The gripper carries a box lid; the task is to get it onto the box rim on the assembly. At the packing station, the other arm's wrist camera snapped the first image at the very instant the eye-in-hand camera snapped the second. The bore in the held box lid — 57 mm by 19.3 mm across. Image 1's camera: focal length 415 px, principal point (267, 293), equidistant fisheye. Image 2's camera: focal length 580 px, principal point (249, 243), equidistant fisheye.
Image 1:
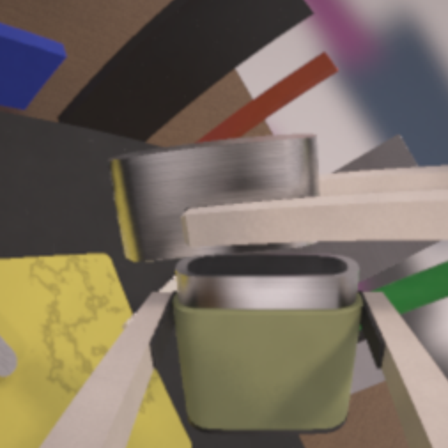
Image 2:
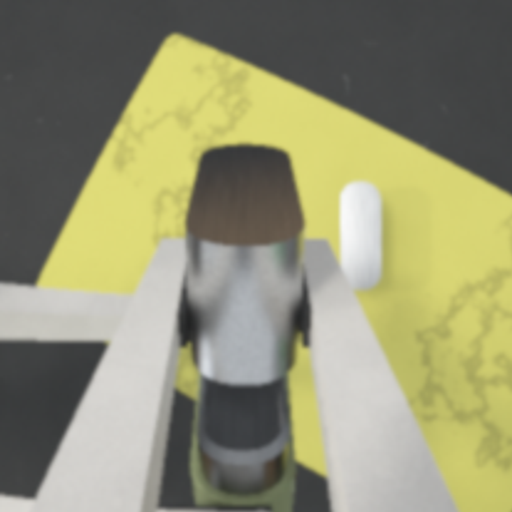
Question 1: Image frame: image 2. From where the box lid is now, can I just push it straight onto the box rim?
Not yet. Tilt the box lid's rear end 5° to the near side, pivoting on its leading end. Shift the box lid 0.6 mm left and 13.7 mm to the near side. Then slide it straight on.
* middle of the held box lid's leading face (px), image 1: (221, 242)
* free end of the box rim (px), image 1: (267, 264)
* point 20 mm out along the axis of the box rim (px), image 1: (267, 200)
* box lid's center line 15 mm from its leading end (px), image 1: (215, 193)
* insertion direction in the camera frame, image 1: [0.00, 0.90, 0.44]
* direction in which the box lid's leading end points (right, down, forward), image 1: [0.08, 0.90, 0.43]
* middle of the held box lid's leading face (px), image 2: (244, 303)
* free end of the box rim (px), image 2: (243, 364)
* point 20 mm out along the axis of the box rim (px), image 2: (242, 292)
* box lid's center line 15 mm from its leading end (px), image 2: (244, 245)
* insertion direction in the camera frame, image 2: [0.00, 0.86, 0.52]
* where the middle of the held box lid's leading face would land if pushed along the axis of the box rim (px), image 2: (244, 326)
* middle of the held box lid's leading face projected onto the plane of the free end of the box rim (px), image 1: (222, 264)

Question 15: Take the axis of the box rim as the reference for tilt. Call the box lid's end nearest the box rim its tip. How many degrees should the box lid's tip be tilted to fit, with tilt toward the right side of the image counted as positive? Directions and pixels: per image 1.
-5°
